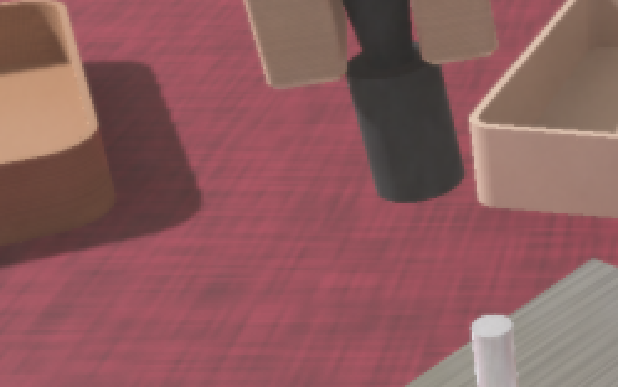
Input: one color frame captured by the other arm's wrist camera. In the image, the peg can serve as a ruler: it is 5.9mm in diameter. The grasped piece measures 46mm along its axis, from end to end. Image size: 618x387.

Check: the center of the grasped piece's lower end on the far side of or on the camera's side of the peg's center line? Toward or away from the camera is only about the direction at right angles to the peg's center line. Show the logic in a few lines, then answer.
Bottom at x=421, y=182, peg at x=491, y=325
Gap along the axis ≈ 11.7 mm
Pushed straight on, it lands at x=429, y=245
Its miss has a component of 87.7 px away from the camera
Scale that way ≈ 3.42 px/mm
Offset = 87.7 / 3.42 = 25.6 mm
=> far side
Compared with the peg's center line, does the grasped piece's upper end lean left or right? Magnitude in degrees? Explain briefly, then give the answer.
Bottom at x=421, y=182
30 mm back along its center line: x=377, y=5
If it were straight, that would be at x=398, y=3
The difference has a component of 20.9 px left
At about 7.08 px/mm, that's 20.9 / 7.08 = 3.0 mm
Its upper end leans asin(3.0 / 30) = 6° that way, so its bottom points right
=> left, 6°
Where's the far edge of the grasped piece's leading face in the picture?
x=419, y=162
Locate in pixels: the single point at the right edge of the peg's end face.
x=512, y=322
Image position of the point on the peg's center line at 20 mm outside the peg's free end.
x=479, y=207
